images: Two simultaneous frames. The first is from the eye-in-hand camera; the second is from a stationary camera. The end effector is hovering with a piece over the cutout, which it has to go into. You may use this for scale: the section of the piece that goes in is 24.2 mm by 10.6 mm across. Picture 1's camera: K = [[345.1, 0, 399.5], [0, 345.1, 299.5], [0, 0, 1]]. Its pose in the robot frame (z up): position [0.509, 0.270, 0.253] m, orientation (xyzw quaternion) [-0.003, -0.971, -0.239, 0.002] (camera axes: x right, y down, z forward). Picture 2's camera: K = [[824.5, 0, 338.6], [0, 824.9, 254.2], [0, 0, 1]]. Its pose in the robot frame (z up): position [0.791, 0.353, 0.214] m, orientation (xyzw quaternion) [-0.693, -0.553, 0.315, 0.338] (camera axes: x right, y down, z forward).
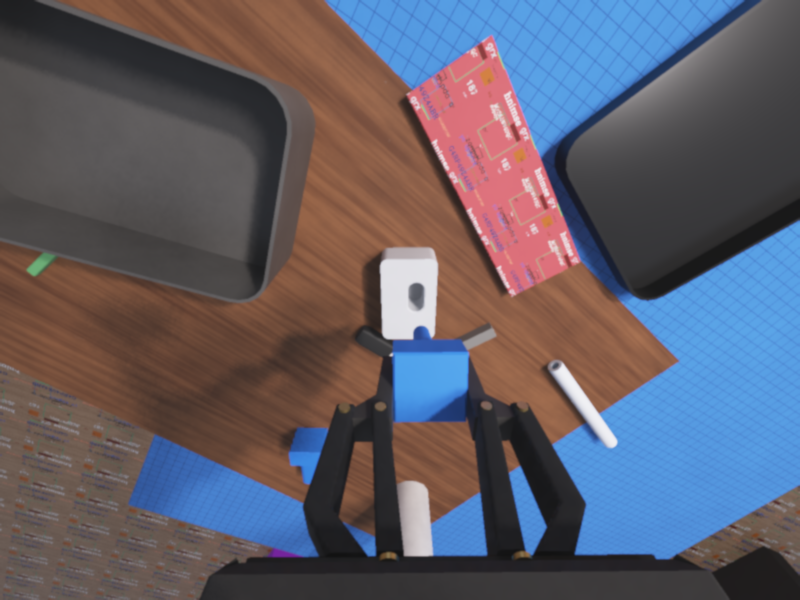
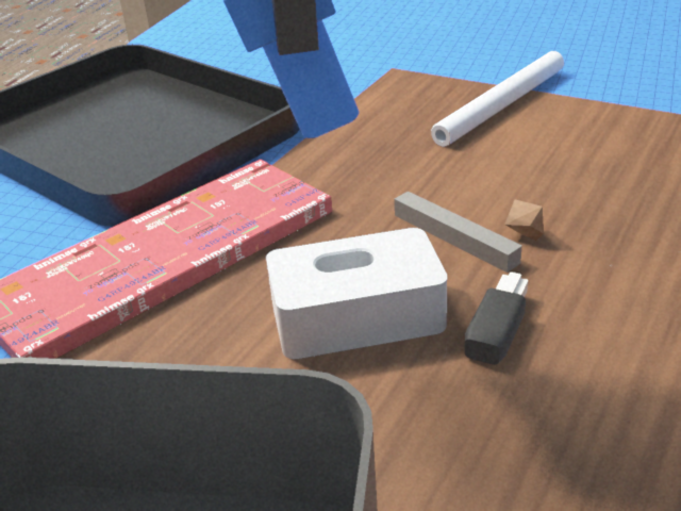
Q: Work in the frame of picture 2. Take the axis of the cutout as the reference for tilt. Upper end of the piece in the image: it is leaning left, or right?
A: left
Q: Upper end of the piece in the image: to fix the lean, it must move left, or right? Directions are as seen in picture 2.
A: right
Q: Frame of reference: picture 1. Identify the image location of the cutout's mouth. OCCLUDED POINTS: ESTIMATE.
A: (416, 298)
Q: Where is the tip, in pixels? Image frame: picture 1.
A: (421, 343)
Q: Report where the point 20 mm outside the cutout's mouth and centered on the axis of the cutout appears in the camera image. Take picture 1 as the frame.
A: (417, 310)
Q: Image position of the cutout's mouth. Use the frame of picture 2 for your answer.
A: (344, 259)
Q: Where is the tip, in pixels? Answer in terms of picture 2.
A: (332, 125)
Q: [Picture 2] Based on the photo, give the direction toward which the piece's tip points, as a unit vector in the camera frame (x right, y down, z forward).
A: [0.35, 0.73, 0.58]
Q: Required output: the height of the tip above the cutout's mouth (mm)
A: 66 mm
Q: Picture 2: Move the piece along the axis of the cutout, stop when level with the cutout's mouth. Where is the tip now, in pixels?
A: (341, 260)
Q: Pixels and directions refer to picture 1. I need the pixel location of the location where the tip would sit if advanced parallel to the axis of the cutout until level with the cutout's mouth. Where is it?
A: (416, 296)
